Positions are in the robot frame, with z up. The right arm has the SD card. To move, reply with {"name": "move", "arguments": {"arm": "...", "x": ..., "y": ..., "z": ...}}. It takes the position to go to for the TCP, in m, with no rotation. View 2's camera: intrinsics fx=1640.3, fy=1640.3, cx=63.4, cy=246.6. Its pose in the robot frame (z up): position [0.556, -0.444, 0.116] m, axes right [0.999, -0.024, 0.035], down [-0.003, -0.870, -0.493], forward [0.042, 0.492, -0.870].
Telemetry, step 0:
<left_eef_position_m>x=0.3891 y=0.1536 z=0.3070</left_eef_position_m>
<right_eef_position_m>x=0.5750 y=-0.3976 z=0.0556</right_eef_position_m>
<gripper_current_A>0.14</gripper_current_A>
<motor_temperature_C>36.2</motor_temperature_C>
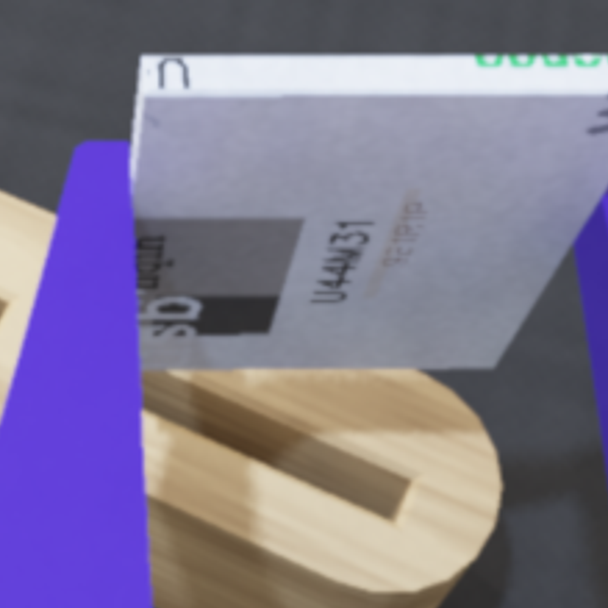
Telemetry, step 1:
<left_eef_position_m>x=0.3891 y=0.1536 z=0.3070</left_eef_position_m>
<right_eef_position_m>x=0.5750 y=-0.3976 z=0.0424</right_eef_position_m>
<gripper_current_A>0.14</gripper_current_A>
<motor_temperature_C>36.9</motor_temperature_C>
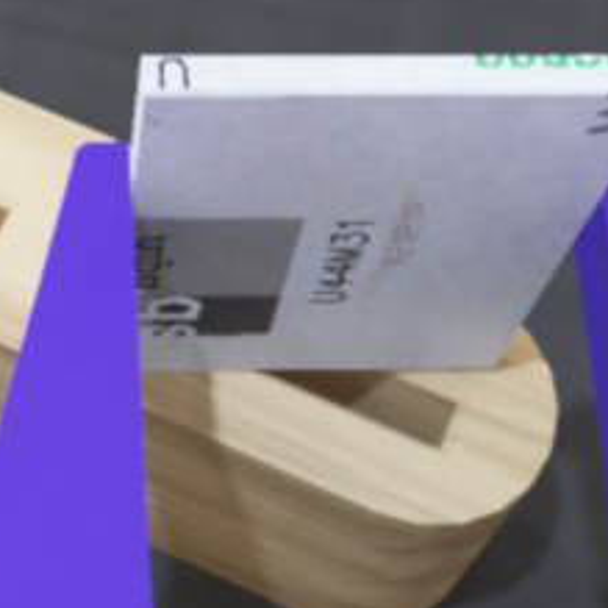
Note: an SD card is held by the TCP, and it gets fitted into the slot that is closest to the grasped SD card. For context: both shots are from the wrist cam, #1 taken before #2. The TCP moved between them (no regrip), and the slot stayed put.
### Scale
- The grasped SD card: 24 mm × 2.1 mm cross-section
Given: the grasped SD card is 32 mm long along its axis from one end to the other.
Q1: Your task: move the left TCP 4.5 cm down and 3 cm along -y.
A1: {"name": "move", "arguments": {"arm": "left", "x": 0.3891, "y": 0.1236, "z": 0.2620}}
